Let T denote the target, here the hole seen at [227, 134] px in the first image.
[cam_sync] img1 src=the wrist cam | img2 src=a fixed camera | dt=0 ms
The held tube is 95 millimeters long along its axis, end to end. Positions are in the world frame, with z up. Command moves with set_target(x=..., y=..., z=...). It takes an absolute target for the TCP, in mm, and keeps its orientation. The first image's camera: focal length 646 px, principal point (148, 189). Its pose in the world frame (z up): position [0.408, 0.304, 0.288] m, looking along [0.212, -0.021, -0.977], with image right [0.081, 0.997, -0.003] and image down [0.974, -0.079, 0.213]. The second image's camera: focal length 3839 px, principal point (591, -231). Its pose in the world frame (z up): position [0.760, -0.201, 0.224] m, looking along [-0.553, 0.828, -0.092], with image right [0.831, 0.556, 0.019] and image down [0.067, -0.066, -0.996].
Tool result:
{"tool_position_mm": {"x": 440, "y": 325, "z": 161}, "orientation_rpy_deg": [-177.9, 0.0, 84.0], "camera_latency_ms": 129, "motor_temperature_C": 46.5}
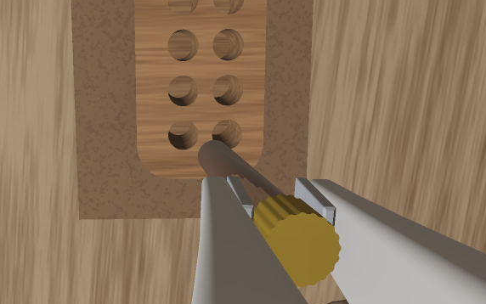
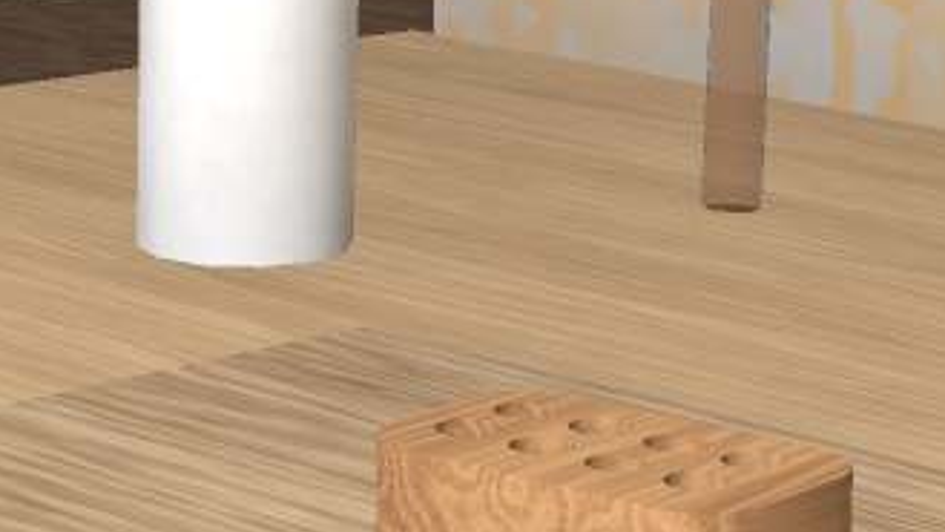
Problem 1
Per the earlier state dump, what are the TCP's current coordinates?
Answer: {"x": 440, "y": 325, "z": 161}
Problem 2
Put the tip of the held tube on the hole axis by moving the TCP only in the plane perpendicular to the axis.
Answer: set_target(x=440, y=334, z=161)
